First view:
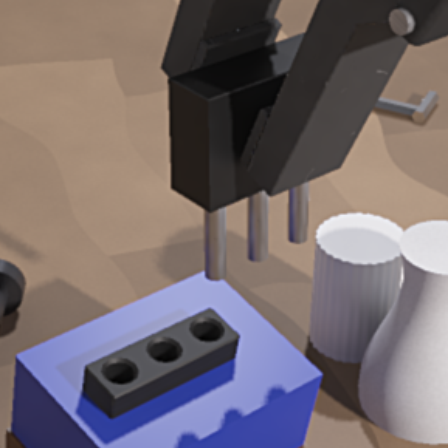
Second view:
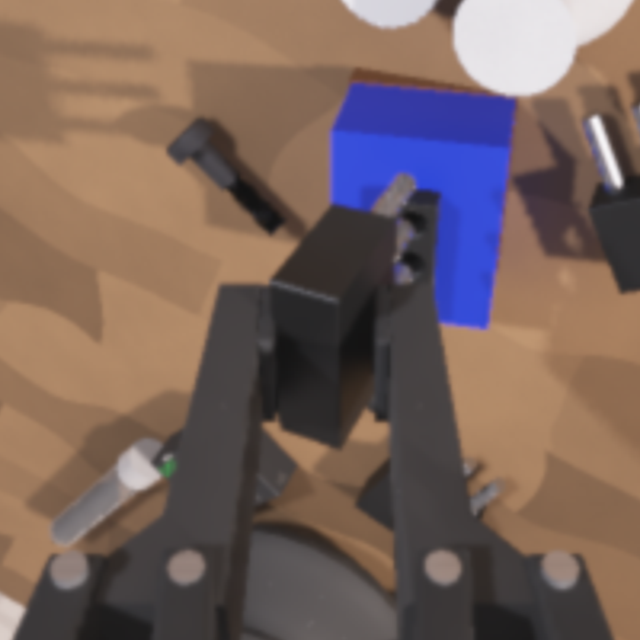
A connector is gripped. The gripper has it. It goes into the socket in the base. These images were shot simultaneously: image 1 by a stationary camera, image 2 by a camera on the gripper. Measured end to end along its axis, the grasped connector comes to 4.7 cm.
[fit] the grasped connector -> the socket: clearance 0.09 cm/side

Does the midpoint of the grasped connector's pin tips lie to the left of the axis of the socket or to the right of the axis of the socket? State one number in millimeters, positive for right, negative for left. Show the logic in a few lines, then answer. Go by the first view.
Tip at (257, 256), socket at (164, 349)
Gap along the axis ≈ 17.8 mm
Pushed straight in, it lands at (245, 312)
Its miss has a component of 73.2 px right
Scale that way ≈ 4.44 px/mm
Offset = 73.2 / 4.44 = 16.5 mm
Answer: 16.5
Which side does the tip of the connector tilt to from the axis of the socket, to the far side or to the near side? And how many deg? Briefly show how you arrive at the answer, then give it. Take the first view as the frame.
If it were straight, the connector would be seen about 48° from end-on
It's seen about 57° from end-on
Its tail end leans 57 - 48 = 9° to the far side, so its tip points to the near side
Answer: 9° to the near side
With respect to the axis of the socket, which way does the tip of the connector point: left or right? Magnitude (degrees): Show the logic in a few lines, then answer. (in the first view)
Tip at (257, 256)
30 mm back along its center line: (258, 138)
If it were straight, that would be at (279, 152)
The difference has a component of 22.6 px left
At about 4.75 px/mm, that's 22.6 / 4.75 = 4.8 mm
Its tail end leans asin(4.8 / 30) = 9° that way, so its tip points right
Answer: 9° right
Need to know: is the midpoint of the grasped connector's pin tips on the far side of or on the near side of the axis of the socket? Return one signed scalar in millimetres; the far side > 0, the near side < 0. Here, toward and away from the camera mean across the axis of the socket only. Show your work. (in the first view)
The first view: tip at (257, 256), socket at (164, 349)
The second view: tip at (403, 229), socket at (410, 264)
Let g be the gap along the axis, d the offset away from the first view's camera, and s the offset to the right in the first view
s ≈ 16.5 mm
In the first view it looks 23.6 mm out along the axis: 0.7 g + 0.72 d - 0.03 s = 23.6
In the second view it looks -7.0 mm out along the axis: 0.62 g - 0.47 d - 0.63 s = -7.0
Solving: g = 17.8 mm, d = 16.2 mm
Answer: 16.2
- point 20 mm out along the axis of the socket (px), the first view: (174, 285)
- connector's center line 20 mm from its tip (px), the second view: (367, 282)
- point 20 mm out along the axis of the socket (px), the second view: (397, 316)
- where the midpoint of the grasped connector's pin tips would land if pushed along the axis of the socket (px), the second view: (415, 185)
